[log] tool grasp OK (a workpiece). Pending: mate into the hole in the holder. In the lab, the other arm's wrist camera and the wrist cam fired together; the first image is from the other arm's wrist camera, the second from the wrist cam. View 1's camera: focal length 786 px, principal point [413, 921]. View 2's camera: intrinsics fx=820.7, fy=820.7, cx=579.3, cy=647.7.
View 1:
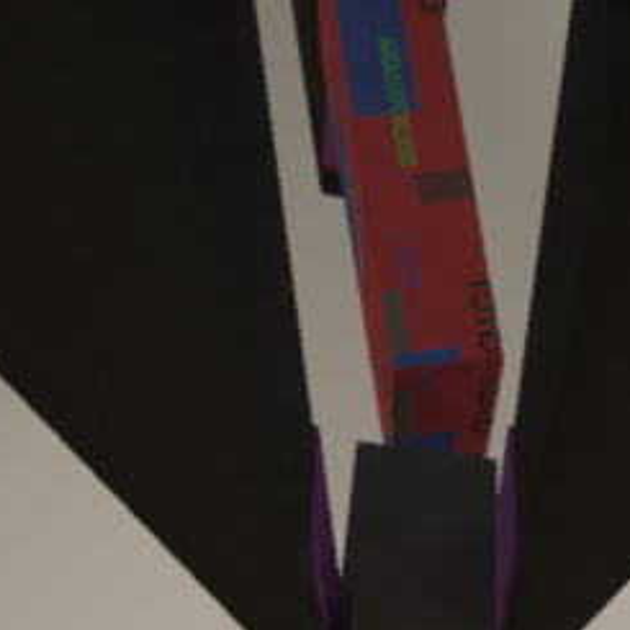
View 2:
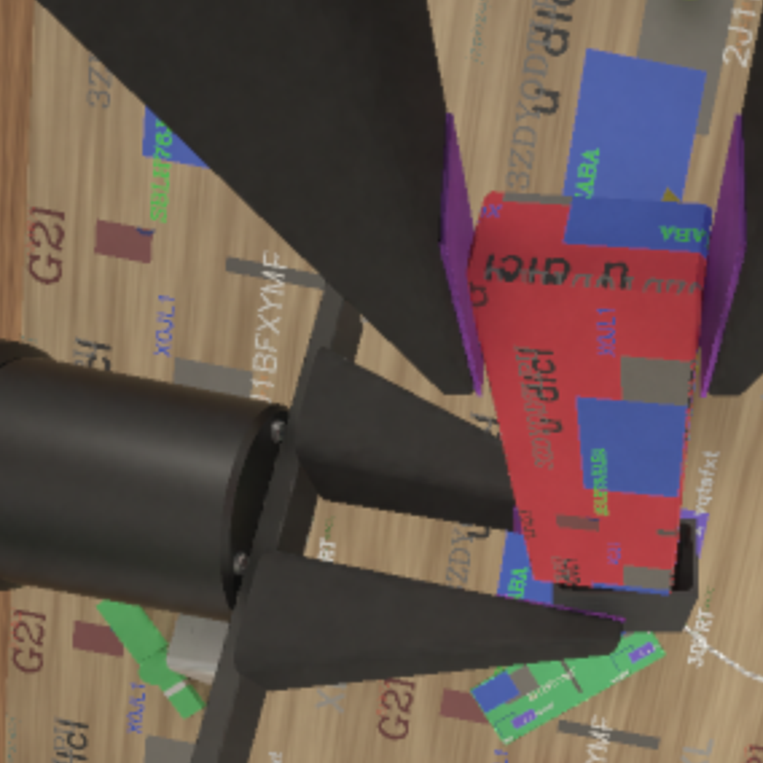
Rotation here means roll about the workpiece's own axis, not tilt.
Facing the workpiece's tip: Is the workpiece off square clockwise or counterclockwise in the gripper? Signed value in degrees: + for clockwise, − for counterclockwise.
-8

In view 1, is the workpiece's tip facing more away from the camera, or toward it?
Toward
